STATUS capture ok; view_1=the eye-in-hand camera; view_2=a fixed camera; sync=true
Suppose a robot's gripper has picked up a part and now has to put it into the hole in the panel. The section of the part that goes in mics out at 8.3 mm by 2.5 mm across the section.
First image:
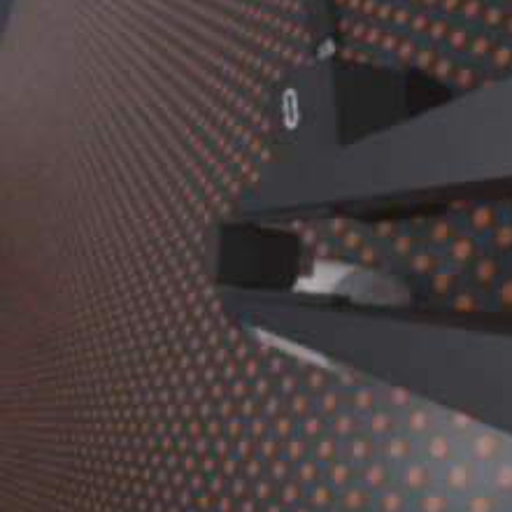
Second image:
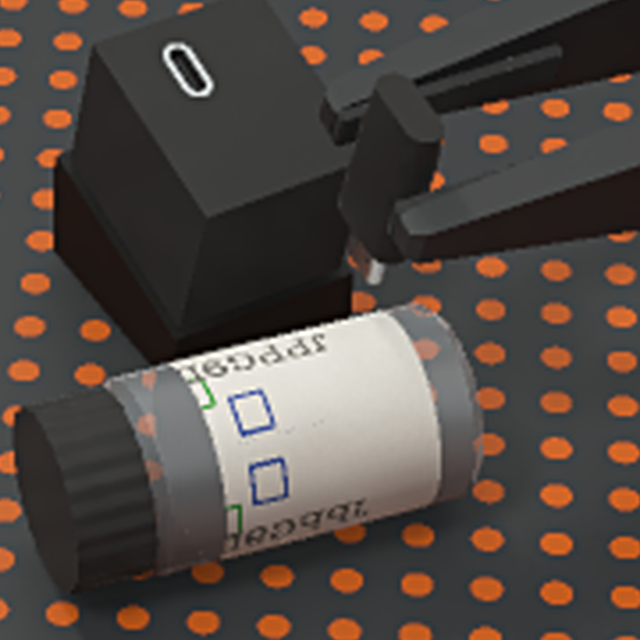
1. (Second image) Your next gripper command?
Swing the part's back end 7.1° toward the viewer, pivoting on its leading end. Roll it 2.8° anticlockwise, as seen from its back end. Move the part 32.1 mm to the left and 27.1 mm away from the viewer. Then guide it straight in.
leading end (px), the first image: (311, 263)
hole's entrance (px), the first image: (290, 108)
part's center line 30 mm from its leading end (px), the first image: (215, 251)
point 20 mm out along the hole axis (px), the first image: (227, 99)
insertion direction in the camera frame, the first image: [0.94, 0.00, 0.34]
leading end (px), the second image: (363, 264)
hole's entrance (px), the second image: (187, 70)
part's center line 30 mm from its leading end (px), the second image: (407, 115)
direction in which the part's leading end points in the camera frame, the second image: [-0.17, 0.59, 0.79]
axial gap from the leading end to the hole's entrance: 0.6 mm
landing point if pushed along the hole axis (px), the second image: (362, 266)
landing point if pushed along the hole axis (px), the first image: (313, 263)
